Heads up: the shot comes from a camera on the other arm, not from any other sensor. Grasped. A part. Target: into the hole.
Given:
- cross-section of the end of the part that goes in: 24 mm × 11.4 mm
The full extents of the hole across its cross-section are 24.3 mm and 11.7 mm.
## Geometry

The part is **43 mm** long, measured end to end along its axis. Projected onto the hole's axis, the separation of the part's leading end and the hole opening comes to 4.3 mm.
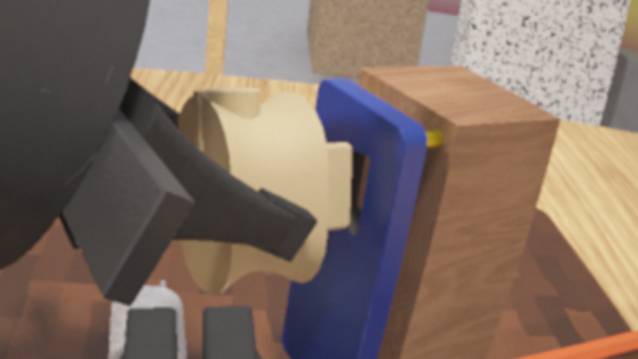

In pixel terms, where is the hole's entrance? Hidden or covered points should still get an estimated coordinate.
(351, 188)
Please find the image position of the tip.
(340, 182)
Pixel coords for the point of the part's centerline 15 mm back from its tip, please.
(293, 187)
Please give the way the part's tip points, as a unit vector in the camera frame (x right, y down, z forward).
[0.95, -0.12, 0.30]
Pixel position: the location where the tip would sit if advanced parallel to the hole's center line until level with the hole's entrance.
(353, 181)
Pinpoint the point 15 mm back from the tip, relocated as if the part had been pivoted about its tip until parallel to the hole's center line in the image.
(294, 188)
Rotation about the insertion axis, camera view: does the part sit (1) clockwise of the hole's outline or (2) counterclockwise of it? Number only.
2
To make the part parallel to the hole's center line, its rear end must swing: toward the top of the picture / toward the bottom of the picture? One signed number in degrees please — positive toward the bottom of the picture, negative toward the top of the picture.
+2
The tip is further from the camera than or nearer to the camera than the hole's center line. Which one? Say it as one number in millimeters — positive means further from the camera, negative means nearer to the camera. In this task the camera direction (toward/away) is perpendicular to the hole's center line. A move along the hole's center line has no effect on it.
-1.3
